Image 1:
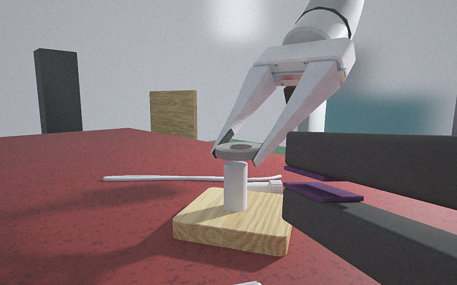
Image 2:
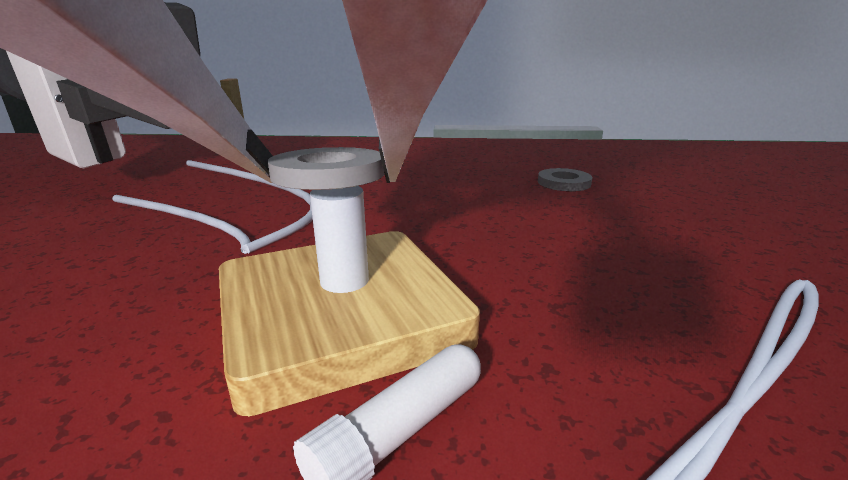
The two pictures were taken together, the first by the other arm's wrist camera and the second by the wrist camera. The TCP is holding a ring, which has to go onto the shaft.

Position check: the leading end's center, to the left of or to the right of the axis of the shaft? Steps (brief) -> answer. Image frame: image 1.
Leading end at (239,154), shaft at (235,163)
Gap along the axis ≈ 7.7 mm
Pushed straight on, it lands at (239,163)
Its miss has a component of 4.1 px to the right
Scale that way ≈ 1.13 px/mm
Offset = 4.1 / 1.13 = 3.6 mm
Answer: Right
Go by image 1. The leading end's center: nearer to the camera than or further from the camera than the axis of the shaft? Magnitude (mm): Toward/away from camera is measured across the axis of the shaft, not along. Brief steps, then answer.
Image 1: leading end at (239,154), shaft at (235,163)
Image 2: leading end at (328,175), shaft at (336,191)
Let g be the gap along the axis, d the offset away from image 1's camera, and s the offset to the right in image 1
s ≈ 3.6 mm
In image 1 it looks 7.8 mm out along the axis: 0.97 g + 0.23 d = 7.8
In image 2 it looks 6.4 mm out along the axis: 0.95 g - 0.27 d - 0.14 s = 6.4
Solving: g = 7.7 mm, d = 1.5 mm
Answer: 1.5 mm further
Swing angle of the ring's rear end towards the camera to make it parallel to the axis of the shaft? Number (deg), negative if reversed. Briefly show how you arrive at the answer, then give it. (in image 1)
If it were straight, the ring would be seen about 78° from end-on
It's seen about 76° from end-on
Its rear end leans 78 - 76 = 2° nearer to the camera, so its leading end points further from the camera
Answer: -2
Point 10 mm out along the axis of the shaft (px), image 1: (235,152)
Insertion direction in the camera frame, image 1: [-0.01, 0.99, 0.16]
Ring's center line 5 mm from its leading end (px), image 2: (327,162)
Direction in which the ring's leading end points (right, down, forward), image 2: [0.01, 0.93, 0.37]
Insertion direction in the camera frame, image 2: [0.00, 0.91, 0.42]
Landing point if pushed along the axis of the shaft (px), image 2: (330,194)
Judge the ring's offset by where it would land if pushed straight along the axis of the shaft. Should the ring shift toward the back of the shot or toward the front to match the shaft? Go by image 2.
Toward the back
